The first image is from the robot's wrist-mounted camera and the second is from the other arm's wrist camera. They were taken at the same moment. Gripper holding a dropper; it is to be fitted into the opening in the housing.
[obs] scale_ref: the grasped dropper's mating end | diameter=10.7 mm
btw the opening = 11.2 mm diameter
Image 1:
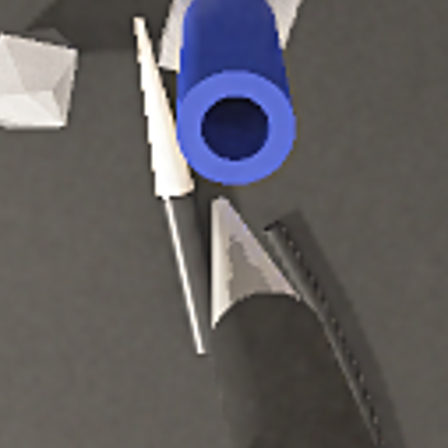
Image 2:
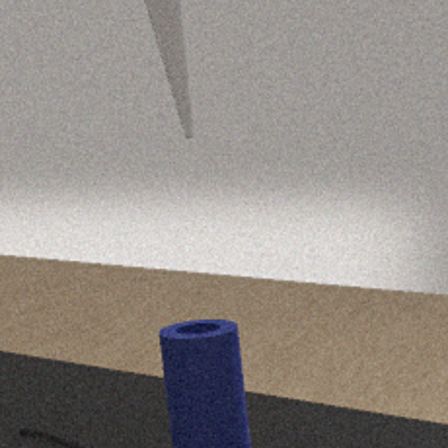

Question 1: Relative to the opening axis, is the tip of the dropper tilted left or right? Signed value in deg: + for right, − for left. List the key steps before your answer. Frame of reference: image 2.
Tip at [190, 137]
20 mm back along its center line: [173, 52]
If it were straight, that would be at [180, 51]
The difference has a component of 7.2 px left
At about 4.4 px/mm, that's 7.2 / 4.4 = 1.6 mm
Its tail end leans asin(1.6 / 20) = 5° that way, so its tip points right
So: 5
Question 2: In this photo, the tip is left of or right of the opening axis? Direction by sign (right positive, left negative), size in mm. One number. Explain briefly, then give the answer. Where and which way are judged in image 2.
Tip at [190, 137], opening at [197, 328]
Gap along the axis ≈ 47.3 mm
Pushed straight in, it lands at [211, 331]
Its miss has a component of 13.7 px right
Scale that way ≈ 4.13 px/mm
Offset = 13.7 / 4.13 = 3.3 mm
So: 3.3
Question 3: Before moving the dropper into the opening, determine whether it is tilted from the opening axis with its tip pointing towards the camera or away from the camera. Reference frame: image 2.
Away
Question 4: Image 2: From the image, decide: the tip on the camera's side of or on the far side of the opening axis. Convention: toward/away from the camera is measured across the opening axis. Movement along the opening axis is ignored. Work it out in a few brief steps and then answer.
Image 2: tip at [190, 137], opening at [197, 328]
Image 1: tip at [221, 205], opening at [235, 128]
Let g be the gap along the axis, d the offset away from image 2's camera, and s the offset to the right in image 2
s ≈ 3.3 mm
In image 2 it looks 45.1 mm out along the axis: 0.97 g + 0.23 d = 45.1
In image 1 it looks 10.1 mm out along the axis: 0.31 g + 0.93 d - 0.19 s = 10.1
Solving: g = 47.5 mm, d = -4.3 mm
So: Camera's side
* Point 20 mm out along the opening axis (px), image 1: [237, 169]
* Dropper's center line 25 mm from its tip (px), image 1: [242, 270]
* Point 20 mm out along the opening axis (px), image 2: [188, 250]
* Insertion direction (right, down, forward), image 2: [0.14, 0.98, 0.14]
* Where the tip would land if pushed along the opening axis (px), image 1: [218, 102]
